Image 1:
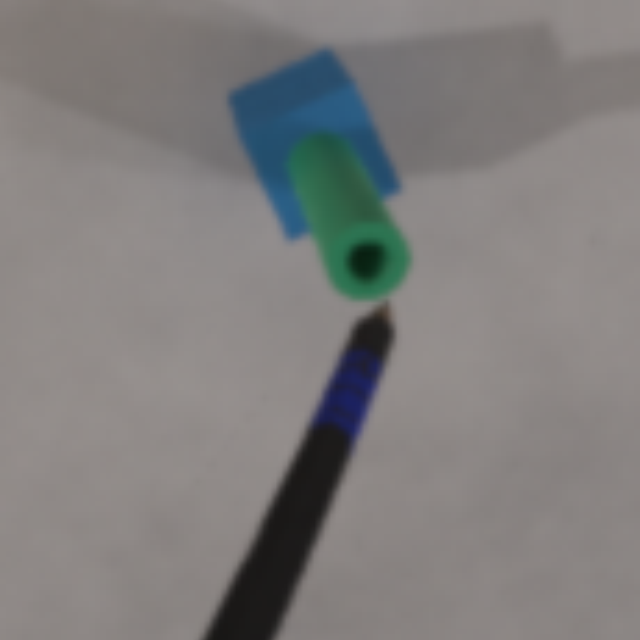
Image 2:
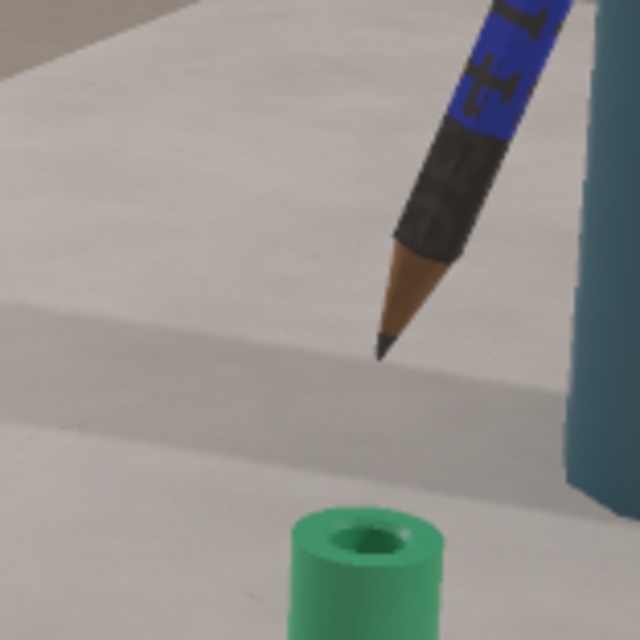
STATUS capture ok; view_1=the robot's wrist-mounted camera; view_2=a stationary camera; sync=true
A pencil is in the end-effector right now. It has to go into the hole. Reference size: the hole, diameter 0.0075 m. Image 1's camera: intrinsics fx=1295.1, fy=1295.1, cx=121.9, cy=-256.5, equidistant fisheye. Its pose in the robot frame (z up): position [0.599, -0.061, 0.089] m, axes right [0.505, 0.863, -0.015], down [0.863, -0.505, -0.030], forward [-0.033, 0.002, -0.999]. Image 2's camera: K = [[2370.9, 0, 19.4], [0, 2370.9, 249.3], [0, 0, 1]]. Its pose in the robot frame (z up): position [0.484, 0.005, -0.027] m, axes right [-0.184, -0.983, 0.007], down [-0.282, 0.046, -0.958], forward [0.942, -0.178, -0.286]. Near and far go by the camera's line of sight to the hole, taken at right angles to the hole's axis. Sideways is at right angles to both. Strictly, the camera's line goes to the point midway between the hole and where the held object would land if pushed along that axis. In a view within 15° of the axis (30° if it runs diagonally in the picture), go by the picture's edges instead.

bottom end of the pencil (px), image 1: (387, 301)
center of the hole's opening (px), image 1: (368, 262)
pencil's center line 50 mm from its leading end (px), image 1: (323, 456)
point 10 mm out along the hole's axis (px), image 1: (378, 283)
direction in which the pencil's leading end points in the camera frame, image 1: [0.34, 0.01, 0.94]
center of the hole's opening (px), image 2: (367, 535)
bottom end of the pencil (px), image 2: (377, 358)
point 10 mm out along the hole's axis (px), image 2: (372, 440)
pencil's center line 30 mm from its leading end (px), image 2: (500, 76)
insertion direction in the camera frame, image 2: [-0.01, 0.96, 0.29]
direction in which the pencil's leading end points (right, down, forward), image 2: [-0.32, 0.88, 0.36]
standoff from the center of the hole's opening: 18.4 mm
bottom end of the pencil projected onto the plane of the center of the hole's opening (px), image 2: (368, 536)
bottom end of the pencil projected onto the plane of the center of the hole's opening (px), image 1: (367, 261)
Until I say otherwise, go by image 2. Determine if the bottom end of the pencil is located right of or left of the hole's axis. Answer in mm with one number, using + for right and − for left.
0.1
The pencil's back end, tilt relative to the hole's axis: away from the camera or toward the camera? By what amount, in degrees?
toward, 3 degrees
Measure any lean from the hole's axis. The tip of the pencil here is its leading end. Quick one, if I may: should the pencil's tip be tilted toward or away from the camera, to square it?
Toward
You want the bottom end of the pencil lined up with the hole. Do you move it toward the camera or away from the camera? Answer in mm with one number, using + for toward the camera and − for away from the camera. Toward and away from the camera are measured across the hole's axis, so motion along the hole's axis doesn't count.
-0.2
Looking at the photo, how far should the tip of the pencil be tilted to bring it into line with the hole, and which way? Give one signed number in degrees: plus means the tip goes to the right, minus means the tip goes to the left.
19°
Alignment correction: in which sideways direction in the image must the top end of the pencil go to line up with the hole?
Left
